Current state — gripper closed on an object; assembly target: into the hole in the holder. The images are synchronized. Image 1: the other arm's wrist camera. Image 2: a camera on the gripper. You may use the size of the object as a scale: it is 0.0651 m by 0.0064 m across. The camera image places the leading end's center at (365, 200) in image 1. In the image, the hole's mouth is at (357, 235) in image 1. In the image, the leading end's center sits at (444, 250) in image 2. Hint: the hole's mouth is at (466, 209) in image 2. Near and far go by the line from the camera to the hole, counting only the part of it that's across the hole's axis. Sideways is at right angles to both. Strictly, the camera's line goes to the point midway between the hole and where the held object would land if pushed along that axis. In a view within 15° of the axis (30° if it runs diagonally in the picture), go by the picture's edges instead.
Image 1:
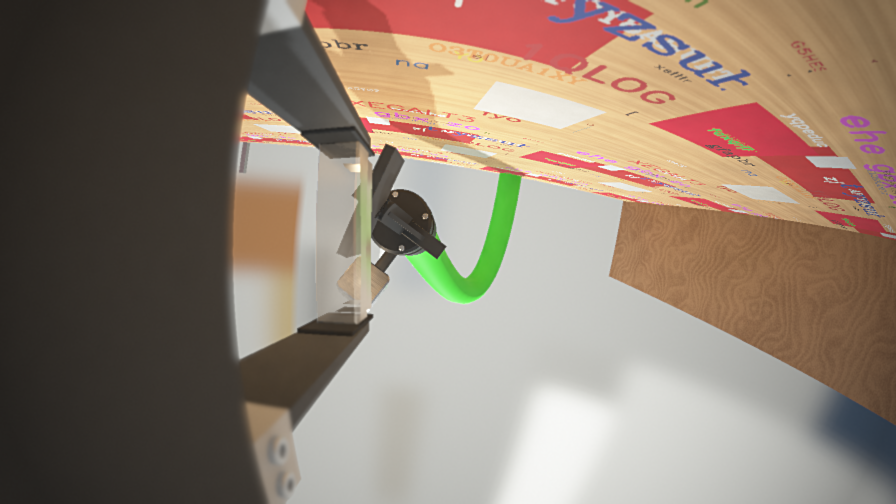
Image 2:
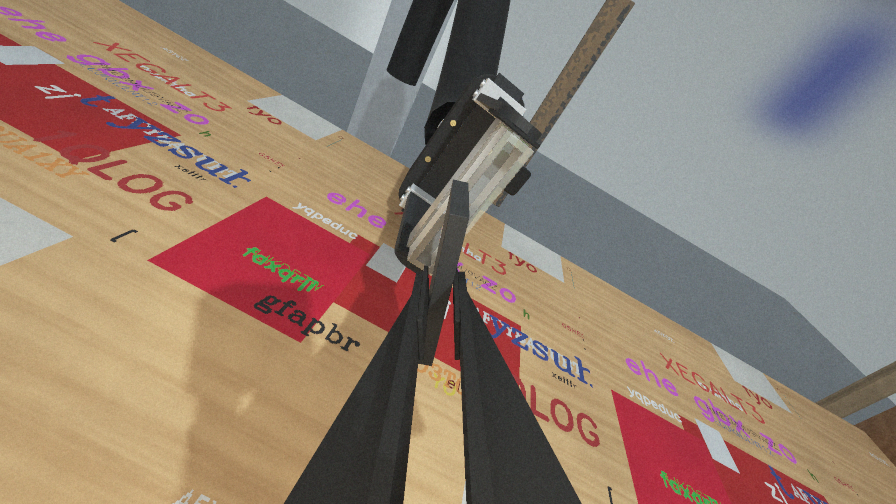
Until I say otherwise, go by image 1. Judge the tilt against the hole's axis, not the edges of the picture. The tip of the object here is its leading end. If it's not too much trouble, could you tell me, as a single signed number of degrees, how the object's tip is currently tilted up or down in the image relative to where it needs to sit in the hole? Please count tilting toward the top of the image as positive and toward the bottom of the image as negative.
-4°

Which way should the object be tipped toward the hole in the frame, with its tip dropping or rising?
rising

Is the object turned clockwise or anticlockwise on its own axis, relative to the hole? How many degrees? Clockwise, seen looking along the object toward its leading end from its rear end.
Anticlockwise, 25°

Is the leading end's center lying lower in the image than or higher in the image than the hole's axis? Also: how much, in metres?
Higher, 0.019 m

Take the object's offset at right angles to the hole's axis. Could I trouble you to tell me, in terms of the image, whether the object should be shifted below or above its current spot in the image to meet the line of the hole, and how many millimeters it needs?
Below, 19 mm

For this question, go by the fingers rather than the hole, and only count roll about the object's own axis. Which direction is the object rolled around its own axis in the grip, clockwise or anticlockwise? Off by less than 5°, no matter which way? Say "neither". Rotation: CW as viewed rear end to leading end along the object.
Clockwise
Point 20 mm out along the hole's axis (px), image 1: (366, 237)
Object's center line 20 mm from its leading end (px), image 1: (373, 203)
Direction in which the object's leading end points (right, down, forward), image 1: [0.00, 0.06, -1.00]
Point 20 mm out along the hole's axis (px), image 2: (468, 225)
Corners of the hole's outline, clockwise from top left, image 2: (508, 142), (522, 153), (430, 267), (417, 259)
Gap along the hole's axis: 0.007 m
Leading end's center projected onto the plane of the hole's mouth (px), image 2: (445, 244)
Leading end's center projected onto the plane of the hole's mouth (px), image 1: (362, 198)
